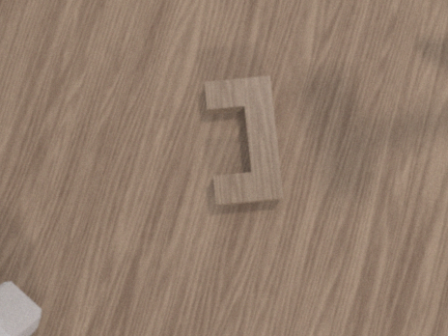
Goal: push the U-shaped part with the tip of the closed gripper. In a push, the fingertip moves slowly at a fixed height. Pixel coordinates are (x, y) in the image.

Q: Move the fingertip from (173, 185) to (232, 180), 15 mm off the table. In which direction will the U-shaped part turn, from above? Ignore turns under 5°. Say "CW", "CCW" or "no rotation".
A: CCW
